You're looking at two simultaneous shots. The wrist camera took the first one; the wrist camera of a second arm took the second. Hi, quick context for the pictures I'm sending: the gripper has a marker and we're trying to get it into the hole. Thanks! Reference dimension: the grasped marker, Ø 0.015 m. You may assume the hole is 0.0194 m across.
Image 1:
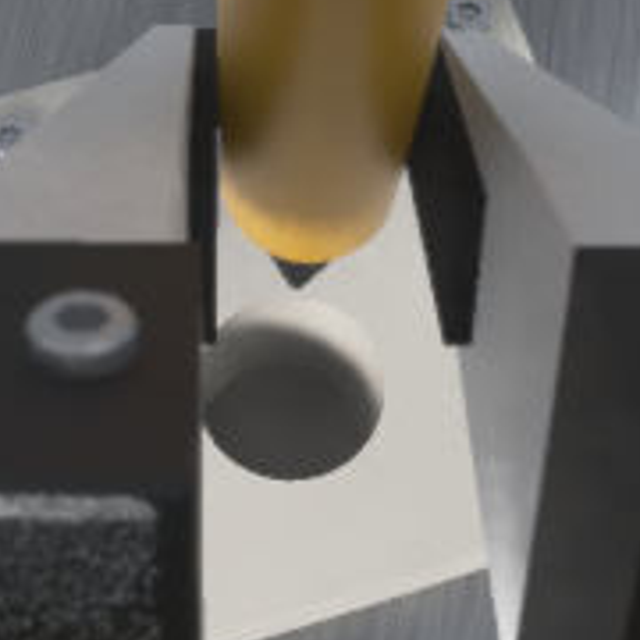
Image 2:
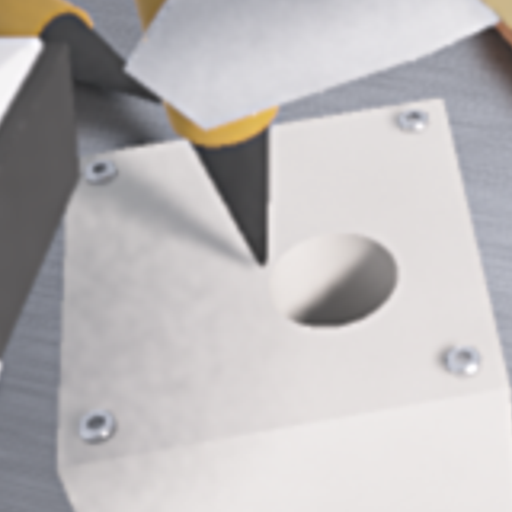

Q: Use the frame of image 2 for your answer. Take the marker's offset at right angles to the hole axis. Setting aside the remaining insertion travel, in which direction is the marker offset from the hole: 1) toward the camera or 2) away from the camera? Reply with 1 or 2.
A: 2
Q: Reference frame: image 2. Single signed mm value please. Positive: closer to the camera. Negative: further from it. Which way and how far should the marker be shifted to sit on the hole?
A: 4
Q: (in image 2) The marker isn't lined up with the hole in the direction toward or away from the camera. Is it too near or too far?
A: Too far
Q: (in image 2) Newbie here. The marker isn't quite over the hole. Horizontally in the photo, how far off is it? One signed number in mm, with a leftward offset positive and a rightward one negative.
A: +10 mm
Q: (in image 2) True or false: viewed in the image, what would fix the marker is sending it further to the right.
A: True
